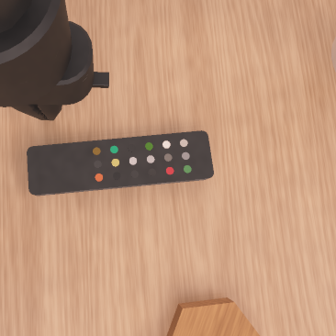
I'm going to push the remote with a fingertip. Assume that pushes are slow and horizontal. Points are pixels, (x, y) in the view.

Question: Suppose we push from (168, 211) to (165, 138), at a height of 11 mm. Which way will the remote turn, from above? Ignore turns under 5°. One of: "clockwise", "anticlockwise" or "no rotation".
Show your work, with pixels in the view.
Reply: In the view, it goes mostly up.
The center of mass is at (119, 163).
The push's line passes right of the center of mass.
Pushing up, right of the center of mass, turns it counterclockwise.
Answer: anticlockwise
